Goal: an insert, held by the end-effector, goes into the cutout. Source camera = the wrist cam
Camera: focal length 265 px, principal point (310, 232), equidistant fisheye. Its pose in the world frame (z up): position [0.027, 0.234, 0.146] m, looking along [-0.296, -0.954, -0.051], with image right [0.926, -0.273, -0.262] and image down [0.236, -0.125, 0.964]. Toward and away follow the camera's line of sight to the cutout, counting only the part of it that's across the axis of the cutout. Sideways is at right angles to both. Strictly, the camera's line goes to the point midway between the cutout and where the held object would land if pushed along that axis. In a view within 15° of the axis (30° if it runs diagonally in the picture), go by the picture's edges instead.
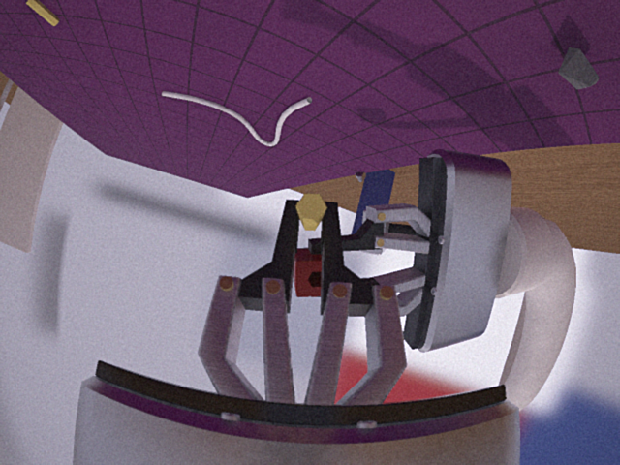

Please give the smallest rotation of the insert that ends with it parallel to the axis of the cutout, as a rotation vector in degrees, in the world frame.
[13, -4, -11]
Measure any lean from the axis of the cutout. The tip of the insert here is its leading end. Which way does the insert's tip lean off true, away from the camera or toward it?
Away
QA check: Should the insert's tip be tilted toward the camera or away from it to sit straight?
The tip should be tilted 17° toward the camera.
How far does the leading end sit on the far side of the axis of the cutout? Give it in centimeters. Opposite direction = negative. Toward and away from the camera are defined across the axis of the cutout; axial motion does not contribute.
-2.94
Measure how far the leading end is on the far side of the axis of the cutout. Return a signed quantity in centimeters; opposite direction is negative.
-2.94
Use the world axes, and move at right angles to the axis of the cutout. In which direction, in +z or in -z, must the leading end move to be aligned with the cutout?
+z
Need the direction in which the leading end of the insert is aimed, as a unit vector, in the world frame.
[-0.28, -0.96, 0.01]
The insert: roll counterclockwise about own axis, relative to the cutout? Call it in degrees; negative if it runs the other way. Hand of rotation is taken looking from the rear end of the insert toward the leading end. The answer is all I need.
-4
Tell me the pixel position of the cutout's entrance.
(316, 279)
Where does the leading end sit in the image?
(310, 222)
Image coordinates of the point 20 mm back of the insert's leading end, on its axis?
(310, 217)
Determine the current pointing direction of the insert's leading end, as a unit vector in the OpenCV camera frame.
[0.00, 0.06, 1.00]
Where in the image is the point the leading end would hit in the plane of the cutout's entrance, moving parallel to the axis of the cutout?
(310, 221)
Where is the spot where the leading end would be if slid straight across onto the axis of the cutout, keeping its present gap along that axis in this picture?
(317, 280)
